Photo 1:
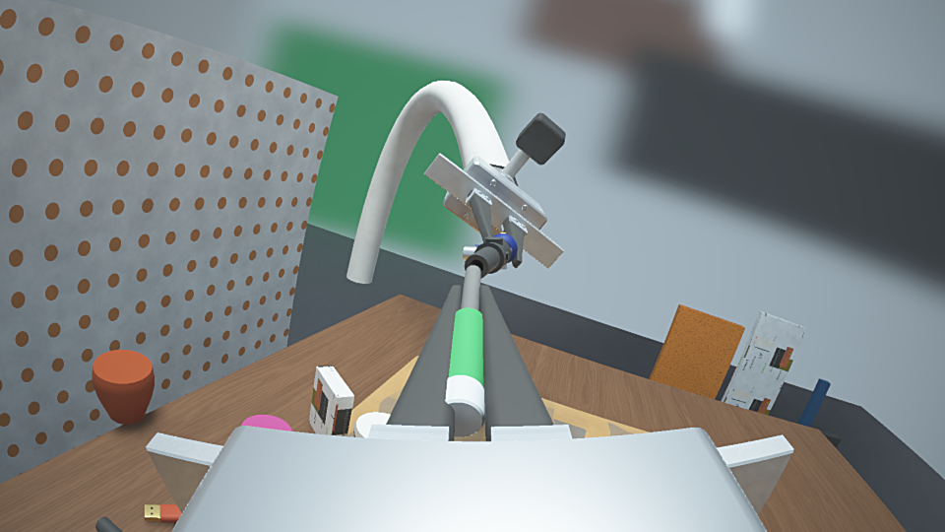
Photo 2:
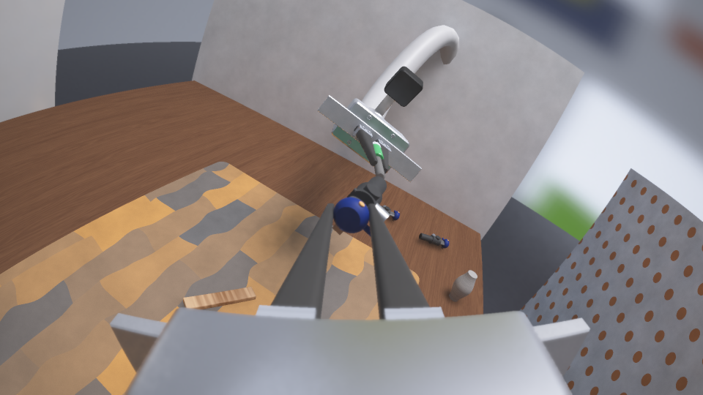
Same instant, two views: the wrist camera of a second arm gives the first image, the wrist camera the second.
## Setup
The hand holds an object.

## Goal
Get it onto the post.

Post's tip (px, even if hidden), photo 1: (473, 271)
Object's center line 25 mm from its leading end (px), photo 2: (368, 195)
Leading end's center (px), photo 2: (377, 185)
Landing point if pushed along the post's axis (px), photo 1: (475, 277)
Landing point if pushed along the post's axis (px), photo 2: (376, 178)
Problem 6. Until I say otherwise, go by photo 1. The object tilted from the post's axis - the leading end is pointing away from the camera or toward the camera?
Toward
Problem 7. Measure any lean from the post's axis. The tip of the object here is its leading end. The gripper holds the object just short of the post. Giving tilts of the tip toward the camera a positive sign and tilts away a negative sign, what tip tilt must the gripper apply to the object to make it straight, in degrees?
-7.2°
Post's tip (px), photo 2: (380, 176)
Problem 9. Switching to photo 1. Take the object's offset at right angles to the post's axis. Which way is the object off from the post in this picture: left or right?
right
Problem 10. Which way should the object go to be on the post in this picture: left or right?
left
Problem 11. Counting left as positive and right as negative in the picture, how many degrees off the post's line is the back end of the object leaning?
-14.8°
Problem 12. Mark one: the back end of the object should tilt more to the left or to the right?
left
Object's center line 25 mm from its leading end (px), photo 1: (488, 258)
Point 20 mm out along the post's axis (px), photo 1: (474, 257)
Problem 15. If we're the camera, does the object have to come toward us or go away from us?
toward us
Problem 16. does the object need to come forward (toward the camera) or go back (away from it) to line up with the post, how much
forward, 2.8 mm
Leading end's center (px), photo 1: (476, 266)
